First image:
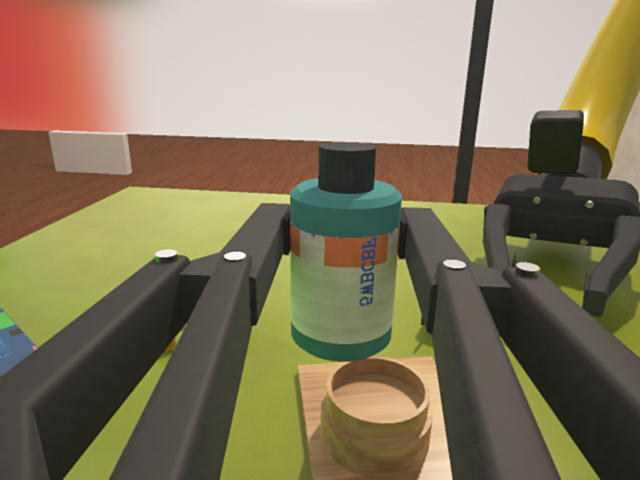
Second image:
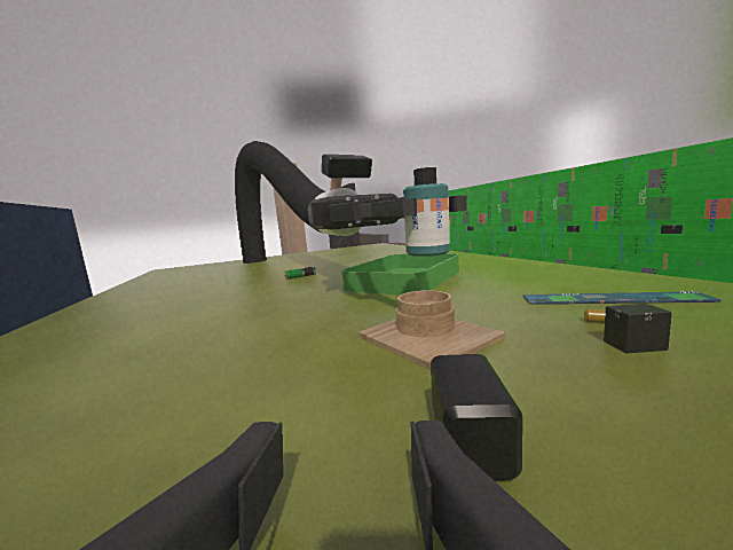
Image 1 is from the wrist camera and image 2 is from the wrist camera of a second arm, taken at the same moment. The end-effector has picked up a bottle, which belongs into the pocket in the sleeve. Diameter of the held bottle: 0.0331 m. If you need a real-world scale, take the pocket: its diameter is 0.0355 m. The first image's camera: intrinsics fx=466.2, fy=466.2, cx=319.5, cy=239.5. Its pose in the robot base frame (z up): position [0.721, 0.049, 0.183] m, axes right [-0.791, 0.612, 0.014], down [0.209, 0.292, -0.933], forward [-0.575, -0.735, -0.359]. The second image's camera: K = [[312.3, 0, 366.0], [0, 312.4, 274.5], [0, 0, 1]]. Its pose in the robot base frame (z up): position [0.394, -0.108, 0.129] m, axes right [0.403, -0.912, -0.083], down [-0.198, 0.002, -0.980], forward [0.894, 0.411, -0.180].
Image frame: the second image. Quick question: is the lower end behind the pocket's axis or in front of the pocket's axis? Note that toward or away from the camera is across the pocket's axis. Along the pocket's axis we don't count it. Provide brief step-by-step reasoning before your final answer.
The second image: lower end at (427, 253), pocket at (423, 296)
The first image: lower end at (340, 336), pocket at (377, 386)
Let g be the gap along the axis, d the offset away from the second image's camera, and s the offset to the right in the second image
s ≈ 4.5 mm
In the second image it looks 33.5 mm out along the axis: 0.97 g + 0.26 d = 33.5
In the first image it looks 14.3 mm out along the axis: 0.79 g - 0.54 d + 0.3 s = 14.3
Solving: g = 29.4 mm, d = 19.1 mm
=> behind
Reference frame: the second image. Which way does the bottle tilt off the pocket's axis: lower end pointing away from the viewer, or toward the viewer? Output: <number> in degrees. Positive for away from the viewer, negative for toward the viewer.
1
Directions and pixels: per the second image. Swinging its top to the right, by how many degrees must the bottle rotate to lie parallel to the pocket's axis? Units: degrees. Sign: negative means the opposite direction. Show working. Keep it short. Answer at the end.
Lower end at (427, 253)
50 mm back along its center line: (425, 186)
If it were straight, that would be at (424, 186)
The difference has a component of 0.9 px to the right
At about 1.37 px/mm, that's 0.9 / 1.37 = 0.7 mm
Its top leans asin(0.7 / 50) = 1° that way, so its lower end points to the left
=> -1
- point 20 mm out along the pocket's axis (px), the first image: (380, 341)
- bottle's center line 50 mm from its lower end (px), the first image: (345, 189)
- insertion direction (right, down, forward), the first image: [-0.01, 0.93, 0.36]
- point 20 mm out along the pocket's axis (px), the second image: (422, 270)
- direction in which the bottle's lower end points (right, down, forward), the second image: [0.07, 0.98, 0.20]
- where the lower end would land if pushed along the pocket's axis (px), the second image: (429, 290)
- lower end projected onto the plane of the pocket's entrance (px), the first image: (338, 408)
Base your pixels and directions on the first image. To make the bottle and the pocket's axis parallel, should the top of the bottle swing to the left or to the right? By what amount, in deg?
0°
